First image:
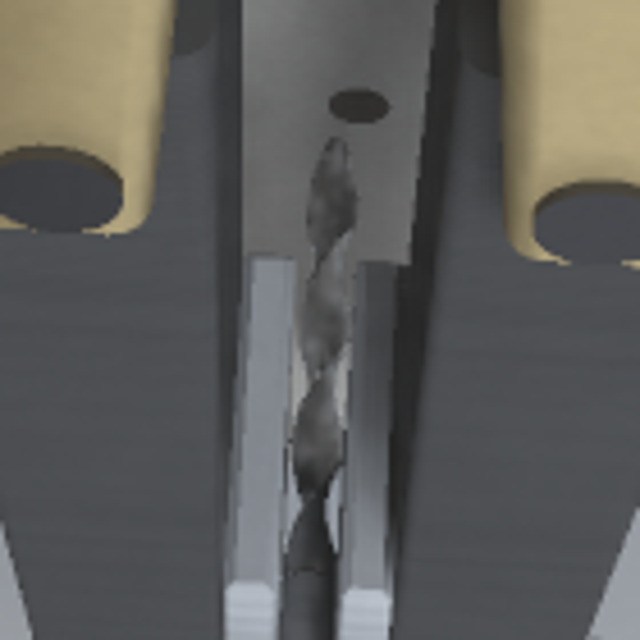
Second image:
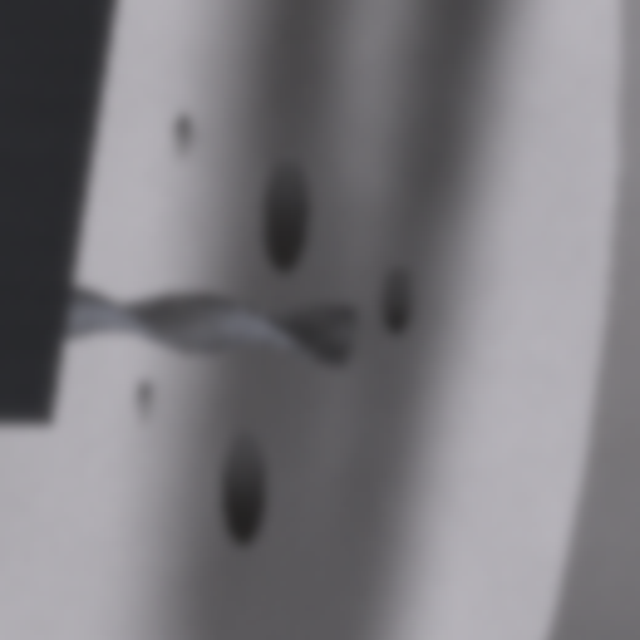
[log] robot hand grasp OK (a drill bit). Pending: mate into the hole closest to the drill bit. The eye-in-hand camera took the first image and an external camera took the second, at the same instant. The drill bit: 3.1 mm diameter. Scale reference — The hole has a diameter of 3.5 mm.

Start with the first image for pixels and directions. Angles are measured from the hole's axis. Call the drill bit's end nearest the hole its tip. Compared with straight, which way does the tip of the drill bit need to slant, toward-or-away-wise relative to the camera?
Toward the camera

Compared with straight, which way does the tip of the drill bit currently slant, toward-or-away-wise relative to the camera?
Away from the camera

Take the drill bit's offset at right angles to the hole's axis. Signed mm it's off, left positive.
1 mm

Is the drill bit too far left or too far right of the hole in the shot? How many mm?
Left, 1 mm

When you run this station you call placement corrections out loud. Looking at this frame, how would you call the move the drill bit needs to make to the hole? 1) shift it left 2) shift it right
2

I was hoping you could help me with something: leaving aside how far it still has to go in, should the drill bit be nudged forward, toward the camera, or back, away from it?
forward

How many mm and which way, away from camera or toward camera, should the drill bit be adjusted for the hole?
2 mm toward the camera.
